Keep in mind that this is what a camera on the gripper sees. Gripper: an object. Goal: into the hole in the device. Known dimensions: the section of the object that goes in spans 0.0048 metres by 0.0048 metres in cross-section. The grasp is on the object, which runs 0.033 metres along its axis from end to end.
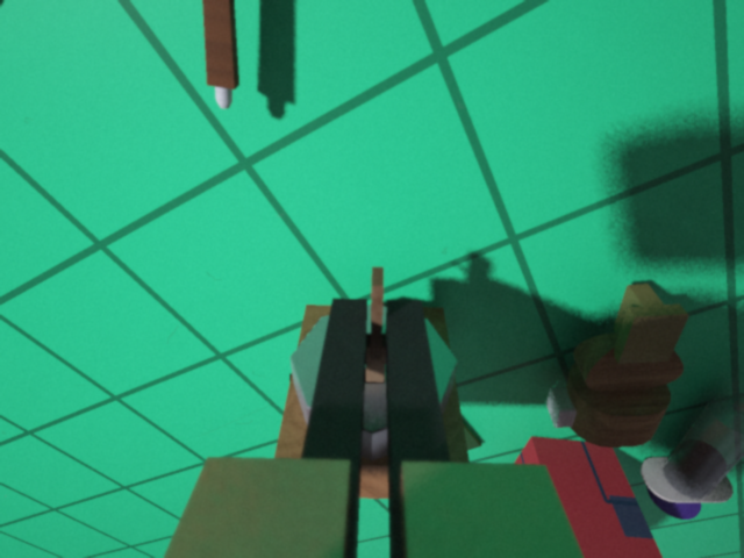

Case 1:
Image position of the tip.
[375, 375]

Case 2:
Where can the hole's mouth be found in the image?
[374, 375]

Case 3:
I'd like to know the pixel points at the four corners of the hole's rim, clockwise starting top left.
[365, 367], [384, 368], [384, 383], [364, 383]

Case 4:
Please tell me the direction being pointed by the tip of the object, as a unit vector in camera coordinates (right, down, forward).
[-0.01, 0.79, 0.61]

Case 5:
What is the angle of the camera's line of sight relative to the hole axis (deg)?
40°

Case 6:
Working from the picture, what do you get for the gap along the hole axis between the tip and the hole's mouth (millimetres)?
0.2 mm

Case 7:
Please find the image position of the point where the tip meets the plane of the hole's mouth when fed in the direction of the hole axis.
[375, 375]

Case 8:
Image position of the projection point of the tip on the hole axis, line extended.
[374, 375]

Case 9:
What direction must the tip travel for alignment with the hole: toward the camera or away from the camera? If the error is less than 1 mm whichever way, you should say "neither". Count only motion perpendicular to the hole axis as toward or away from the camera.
neither

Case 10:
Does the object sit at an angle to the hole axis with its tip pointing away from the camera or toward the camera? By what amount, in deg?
0°

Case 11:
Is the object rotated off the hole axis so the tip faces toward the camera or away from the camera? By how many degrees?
0°

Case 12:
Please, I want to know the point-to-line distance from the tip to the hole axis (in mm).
0.2 mm

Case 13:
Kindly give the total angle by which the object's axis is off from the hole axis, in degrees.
0°
